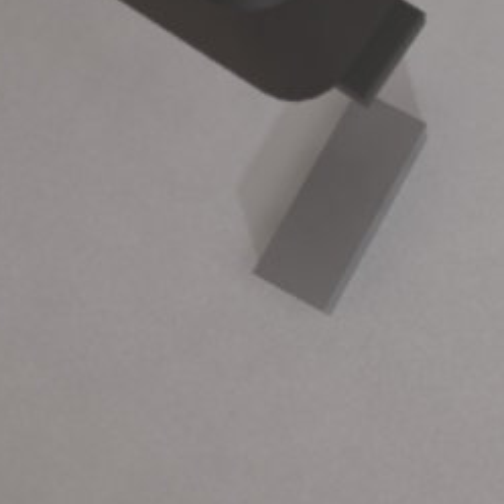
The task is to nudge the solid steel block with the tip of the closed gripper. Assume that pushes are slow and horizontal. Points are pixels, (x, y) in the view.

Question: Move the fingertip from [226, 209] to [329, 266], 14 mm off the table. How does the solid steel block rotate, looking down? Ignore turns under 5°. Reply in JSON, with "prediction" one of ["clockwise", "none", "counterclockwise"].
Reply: {"prediction": "counterclockwise"}
